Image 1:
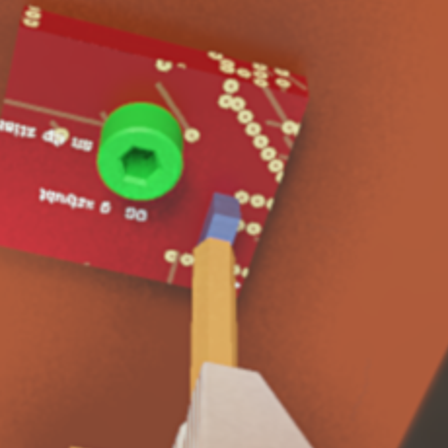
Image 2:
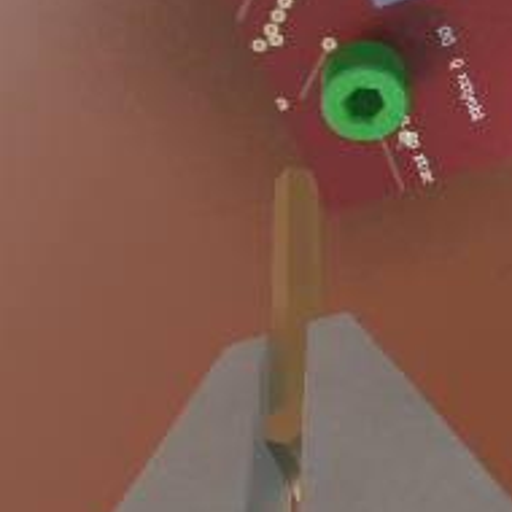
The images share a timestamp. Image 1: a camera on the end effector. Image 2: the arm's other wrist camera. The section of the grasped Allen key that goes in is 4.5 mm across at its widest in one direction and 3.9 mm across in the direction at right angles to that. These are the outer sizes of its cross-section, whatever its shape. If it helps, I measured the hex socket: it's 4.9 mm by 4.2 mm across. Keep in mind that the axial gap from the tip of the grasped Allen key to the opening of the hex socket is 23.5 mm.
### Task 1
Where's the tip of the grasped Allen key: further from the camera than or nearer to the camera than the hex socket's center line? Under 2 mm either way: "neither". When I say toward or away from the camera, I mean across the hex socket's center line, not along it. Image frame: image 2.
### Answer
nearer
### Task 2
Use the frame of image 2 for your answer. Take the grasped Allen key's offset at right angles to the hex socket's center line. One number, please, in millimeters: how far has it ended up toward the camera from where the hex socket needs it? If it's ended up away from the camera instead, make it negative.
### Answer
+5.7 mm
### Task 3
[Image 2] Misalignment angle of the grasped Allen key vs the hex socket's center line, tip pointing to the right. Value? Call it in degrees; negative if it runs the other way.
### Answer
0
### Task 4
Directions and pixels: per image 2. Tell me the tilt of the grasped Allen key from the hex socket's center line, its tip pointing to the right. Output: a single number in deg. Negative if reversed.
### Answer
0
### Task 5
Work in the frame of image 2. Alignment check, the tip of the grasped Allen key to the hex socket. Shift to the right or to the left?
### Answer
right
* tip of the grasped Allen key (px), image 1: (214, 252)
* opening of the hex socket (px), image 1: (139, 165)
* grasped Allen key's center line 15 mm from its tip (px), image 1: (214, 341)
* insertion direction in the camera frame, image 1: [0.00, -0.61, 0.79]
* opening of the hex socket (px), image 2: (365, 105)
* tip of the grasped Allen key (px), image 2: (296, 182)
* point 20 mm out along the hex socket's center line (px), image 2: (373, 203)
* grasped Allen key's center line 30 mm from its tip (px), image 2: (296, 384)
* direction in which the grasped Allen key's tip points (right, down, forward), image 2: [0.00, -0.61, 0.79]
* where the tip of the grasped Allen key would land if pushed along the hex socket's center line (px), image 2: (296, 66)
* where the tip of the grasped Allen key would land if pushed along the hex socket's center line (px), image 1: (214, 141)
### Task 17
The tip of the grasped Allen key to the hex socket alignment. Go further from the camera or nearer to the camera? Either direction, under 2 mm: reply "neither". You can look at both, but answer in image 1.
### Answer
further
